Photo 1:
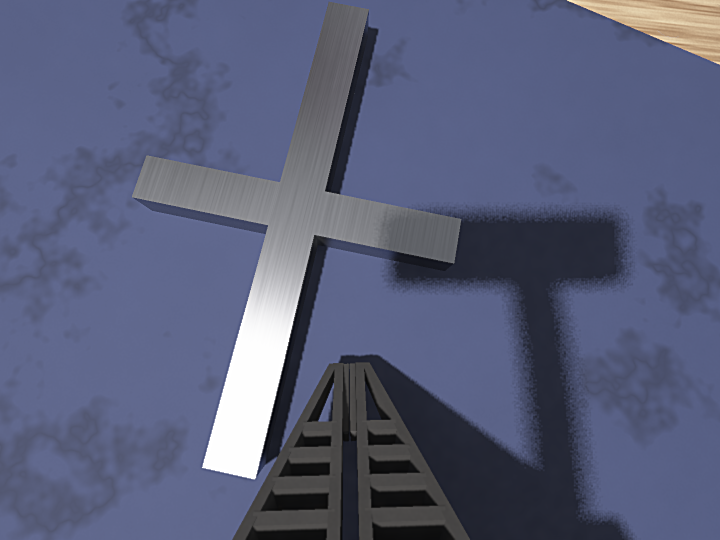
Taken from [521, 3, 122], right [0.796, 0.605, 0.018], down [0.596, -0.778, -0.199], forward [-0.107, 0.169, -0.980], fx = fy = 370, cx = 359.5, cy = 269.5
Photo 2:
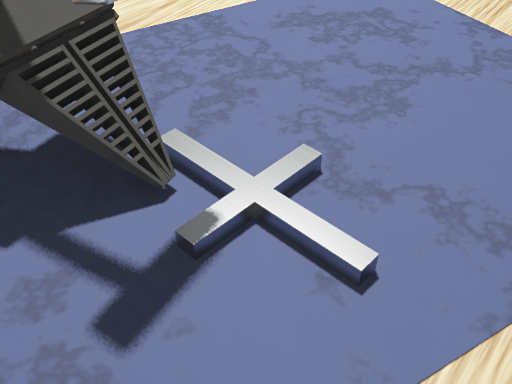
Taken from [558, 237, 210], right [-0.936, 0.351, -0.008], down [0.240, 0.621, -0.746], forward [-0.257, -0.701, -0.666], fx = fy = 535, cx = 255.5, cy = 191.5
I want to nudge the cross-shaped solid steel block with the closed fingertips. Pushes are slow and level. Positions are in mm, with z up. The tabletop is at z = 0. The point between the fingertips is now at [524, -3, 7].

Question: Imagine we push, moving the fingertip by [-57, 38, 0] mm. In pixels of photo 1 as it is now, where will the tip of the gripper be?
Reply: [283, 169]

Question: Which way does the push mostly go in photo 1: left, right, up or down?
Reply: up

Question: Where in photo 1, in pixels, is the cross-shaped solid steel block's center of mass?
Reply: [299, 214]

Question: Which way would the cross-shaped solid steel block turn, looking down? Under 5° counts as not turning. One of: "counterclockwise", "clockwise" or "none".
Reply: none
